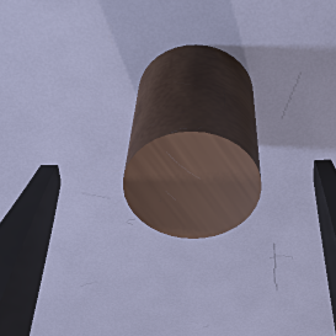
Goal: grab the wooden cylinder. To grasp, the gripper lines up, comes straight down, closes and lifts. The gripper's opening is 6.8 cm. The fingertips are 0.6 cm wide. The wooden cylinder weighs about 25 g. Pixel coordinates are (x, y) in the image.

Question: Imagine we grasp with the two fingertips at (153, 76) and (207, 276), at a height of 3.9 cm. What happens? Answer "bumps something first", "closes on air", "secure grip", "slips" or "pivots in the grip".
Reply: secure grip
